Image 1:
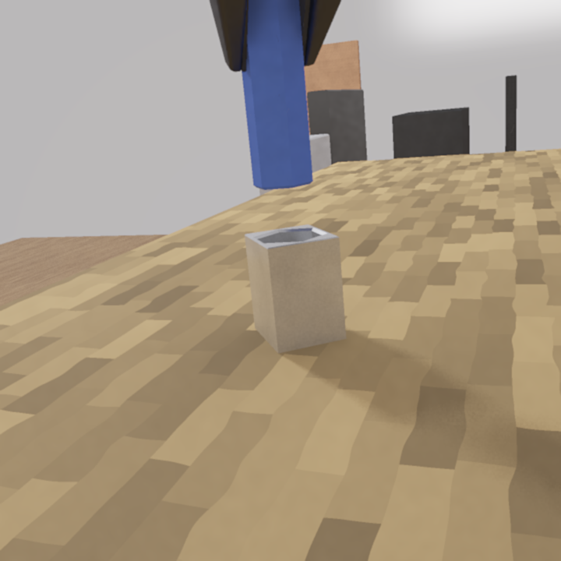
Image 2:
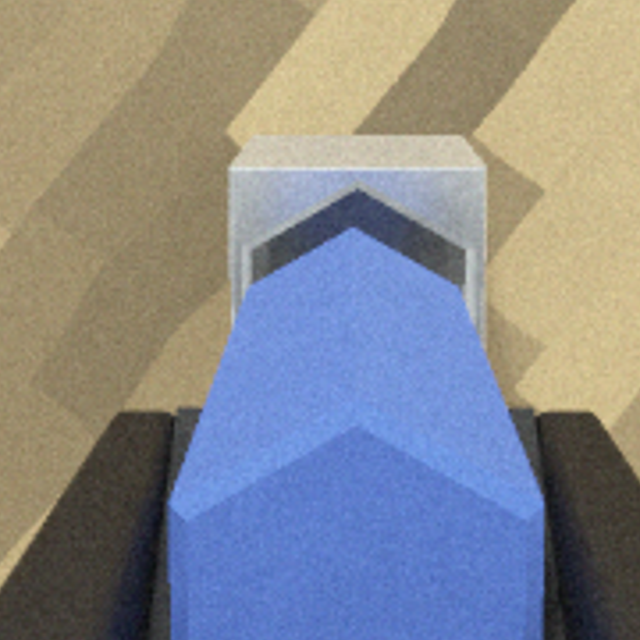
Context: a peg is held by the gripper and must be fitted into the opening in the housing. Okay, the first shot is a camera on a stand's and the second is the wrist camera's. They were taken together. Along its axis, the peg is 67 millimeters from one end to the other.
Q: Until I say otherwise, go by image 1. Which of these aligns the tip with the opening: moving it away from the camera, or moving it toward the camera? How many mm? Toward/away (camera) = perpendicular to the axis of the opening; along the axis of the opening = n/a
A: 0.5 mm toward
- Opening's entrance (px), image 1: (289, 235)
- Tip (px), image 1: (283, 185)
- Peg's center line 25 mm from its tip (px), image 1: (277, 119)
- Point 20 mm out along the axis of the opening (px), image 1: (285, 184)
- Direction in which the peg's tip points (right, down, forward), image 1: [0.09, 0.96, 0.26]
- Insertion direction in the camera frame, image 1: [0.09, 0.96, 0.27]
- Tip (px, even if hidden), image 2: (353, 344)
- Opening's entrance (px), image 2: (358, 312)
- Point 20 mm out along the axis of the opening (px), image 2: (358, 353)
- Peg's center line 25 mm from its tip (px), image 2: (354, 411)
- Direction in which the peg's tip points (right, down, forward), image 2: [0.00, -0.11, 0.99]
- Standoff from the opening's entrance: 19.4 mm
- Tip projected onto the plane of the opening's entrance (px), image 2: (353, 305)
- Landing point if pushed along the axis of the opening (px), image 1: (287, 235)
